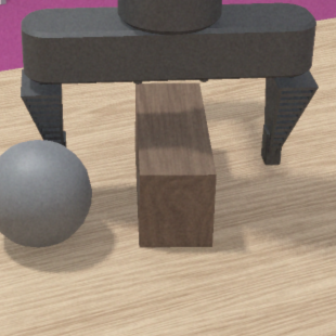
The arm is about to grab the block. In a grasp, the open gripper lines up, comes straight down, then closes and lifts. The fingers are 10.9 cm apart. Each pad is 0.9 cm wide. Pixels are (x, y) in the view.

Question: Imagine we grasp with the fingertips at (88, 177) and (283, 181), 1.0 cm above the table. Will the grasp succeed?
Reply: Yes
